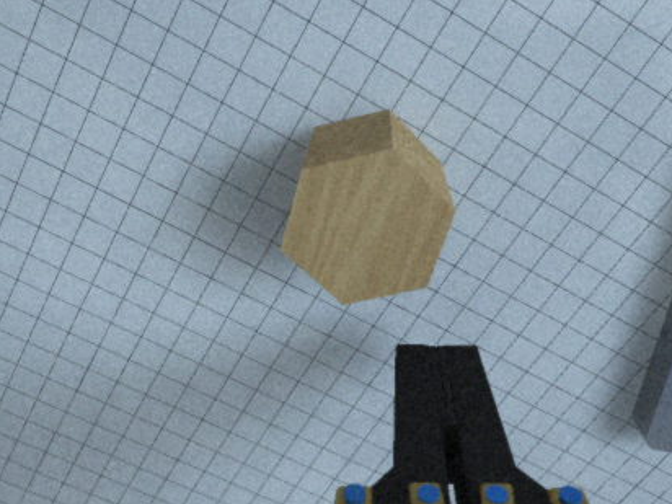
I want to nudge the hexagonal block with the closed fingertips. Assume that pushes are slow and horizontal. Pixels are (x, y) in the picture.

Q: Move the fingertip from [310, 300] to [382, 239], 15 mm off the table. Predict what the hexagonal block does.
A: It slides, and turns counterclockwise by about 40° (seen from above).
